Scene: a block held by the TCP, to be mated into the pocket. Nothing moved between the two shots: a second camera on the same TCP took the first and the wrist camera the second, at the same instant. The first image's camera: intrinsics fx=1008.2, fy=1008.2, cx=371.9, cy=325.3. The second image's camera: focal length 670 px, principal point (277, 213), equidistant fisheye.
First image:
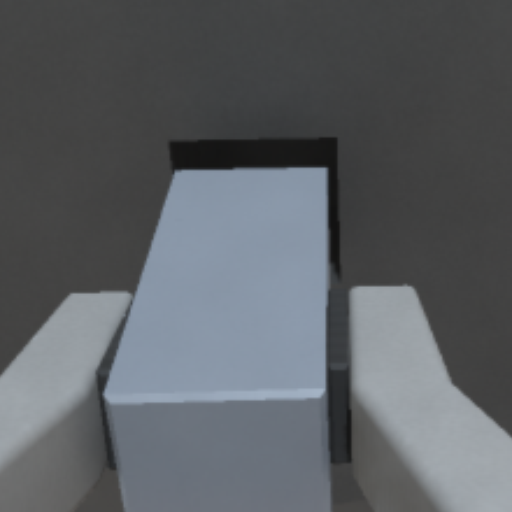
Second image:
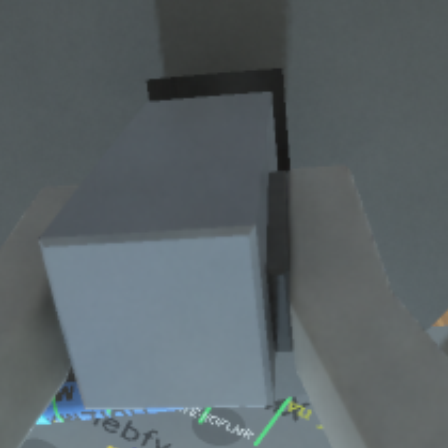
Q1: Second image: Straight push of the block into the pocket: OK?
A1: Yes. It's lined up and straight, so guide it straight in.
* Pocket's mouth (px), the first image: (258, 215)
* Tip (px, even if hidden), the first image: (256, 234)
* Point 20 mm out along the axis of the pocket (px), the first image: (249, 276)
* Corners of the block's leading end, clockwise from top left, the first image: (181, 172), (322, 169), (326, 291), (195, 294)
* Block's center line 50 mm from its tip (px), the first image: (229, 440)
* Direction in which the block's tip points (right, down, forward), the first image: [-0.04, -0.53, 0.85]
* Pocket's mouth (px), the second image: (220, 139)
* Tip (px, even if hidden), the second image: (215, 154)
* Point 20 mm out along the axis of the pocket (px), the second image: (209, 175)
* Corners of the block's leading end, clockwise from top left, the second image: (152, 104), (267, 94), (277, 203), (167, 211)
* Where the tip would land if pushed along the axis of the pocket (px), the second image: (219, 141)
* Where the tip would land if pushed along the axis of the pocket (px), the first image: (259, 212)
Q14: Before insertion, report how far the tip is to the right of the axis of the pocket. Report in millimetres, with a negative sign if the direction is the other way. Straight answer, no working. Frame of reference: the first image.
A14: 0
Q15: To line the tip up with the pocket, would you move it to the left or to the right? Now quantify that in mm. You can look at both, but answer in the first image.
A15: 0 mm
